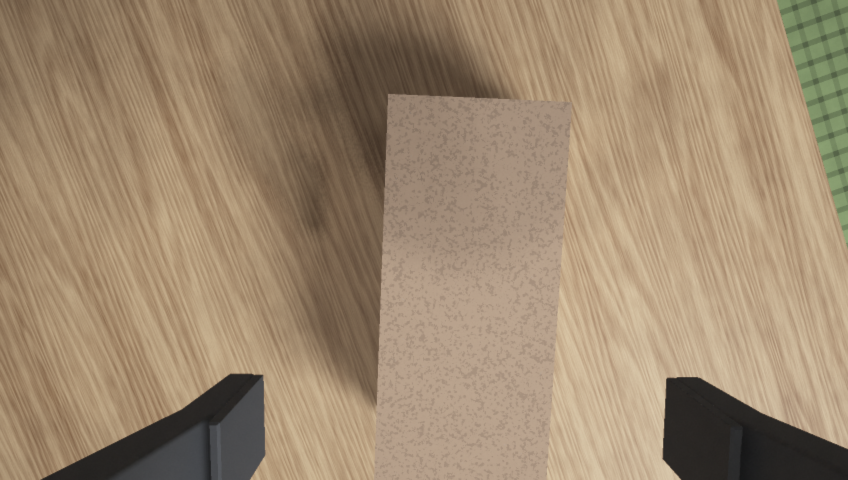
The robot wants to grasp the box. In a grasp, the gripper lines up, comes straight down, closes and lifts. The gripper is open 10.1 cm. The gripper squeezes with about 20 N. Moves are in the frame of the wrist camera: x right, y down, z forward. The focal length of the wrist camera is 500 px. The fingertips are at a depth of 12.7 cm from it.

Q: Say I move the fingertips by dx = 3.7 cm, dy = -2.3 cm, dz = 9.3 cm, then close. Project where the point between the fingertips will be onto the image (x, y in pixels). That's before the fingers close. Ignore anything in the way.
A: (531, 289)

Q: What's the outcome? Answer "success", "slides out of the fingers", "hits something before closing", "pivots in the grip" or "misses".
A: hits something before closing
